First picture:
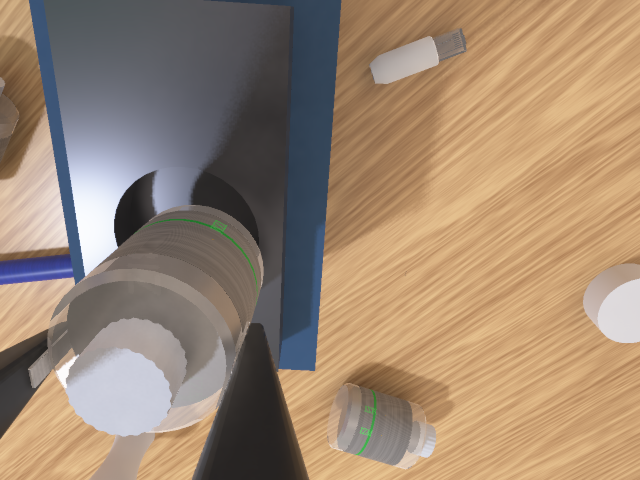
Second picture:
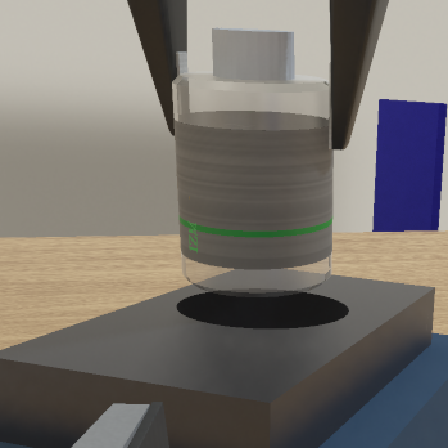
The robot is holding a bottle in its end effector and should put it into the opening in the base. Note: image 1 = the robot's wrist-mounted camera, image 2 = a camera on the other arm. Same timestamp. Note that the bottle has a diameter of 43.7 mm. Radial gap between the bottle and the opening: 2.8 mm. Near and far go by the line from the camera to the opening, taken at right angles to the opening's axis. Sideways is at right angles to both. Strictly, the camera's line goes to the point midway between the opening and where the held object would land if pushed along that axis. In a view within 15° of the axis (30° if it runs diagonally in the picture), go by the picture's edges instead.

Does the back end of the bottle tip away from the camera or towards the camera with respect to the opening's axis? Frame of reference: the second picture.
towards

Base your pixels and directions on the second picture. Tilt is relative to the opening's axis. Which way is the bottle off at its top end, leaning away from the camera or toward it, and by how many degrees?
Toward the camera, 5°

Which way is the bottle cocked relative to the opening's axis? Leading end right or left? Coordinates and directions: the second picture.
right

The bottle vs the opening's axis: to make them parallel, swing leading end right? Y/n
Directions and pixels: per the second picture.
no

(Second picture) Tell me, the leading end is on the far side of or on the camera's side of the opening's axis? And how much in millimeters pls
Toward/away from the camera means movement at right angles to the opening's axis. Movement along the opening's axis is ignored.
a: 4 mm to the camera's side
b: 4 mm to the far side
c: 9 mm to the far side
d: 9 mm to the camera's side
c

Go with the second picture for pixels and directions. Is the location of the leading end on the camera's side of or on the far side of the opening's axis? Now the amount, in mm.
far side, 9 mm
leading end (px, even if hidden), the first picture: (199,266)
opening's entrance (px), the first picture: (186,236)
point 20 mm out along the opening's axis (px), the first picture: (170,263)
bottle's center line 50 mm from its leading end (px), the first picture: (149,345)
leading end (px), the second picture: (258,276)
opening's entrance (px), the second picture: (264,307)
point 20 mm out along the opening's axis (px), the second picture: (265,238)
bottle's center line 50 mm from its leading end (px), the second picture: (254,102)
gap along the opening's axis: 7 mm
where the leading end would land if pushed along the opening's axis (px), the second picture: (257,299)
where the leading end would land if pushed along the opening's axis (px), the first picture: (203,256)

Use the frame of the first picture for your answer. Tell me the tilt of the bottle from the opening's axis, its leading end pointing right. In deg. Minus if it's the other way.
+3

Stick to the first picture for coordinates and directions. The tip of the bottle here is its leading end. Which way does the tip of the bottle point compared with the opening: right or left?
Right
